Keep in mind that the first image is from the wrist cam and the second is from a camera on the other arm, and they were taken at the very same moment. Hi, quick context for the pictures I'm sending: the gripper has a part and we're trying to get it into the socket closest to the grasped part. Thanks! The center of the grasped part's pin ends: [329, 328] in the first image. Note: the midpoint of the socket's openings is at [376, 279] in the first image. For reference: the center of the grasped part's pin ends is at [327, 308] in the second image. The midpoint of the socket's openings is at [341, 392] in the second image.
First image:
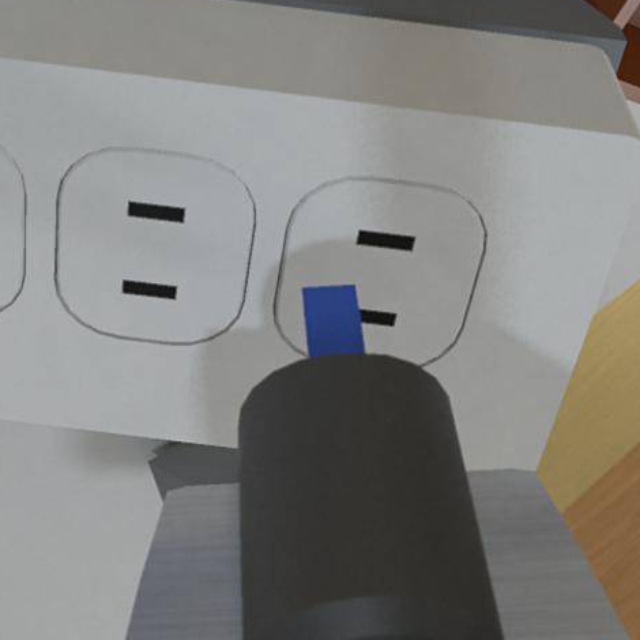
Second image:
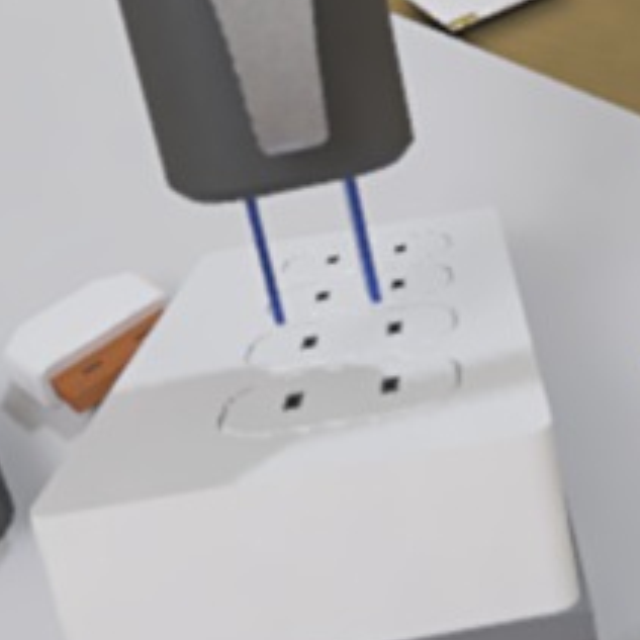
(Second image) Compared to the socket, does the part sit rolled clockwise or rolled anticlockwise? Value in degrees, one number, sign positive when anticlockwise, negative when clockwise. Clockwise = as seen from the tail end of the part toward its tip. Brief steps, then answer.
Across its tip, its midline runs from [273, 320] to [379, 296]
Matched to the socket, that would run from [273, 318] to [380, 299]
So it's rolled about 10° anticlockwise
=> 10
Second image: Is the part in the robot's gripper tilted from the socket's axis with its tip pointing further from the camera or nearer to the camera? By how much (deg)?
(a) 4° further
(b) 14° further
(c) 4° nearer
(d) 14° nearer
a
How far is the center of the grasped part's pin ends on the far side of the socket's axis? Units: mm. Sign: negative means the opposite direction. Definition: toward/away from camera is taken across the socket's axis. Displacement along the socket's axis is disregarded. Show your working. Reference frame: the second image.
The second image: tip at [327, 308], socket at [341, 392]
The first image: tip at [329, 328], socket at [376, 279]
Let g be the gap along the axis, d the offset away from the second image's camera, and s the offset to the right in the second image
s ≈ 0.4 mm
In the second image it looks 11.4 mm out along the axis: 0.96 g + 0.28 d = 11.4
In the first image it looks -6.1 mm across the axis (right is positive): -0.99 d + 0.11 s = -6.1
Solving: g = 10.1 mm, d = 6.2 mm
=> 6.2
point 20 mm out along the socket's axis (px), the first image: [384, 391]
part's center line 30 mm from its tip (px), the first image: [354, 535]
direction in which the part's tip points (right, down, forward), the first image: [-0.01, -0.56, 0.83]
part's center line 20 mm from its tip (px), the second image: [293, 162]
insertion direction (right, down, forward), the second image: [0.14, 0.94, 0.31]
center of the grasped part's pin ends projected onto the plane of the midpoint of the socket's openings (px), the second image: [342, 379]
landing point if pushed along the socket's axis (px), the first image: [328, 275]
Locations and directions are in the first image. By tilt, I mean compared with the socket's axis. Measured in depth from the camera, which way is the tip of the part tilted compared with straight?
Toward the camera
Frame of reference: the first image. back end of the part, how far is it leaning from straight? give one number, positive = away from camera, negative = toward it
+2°
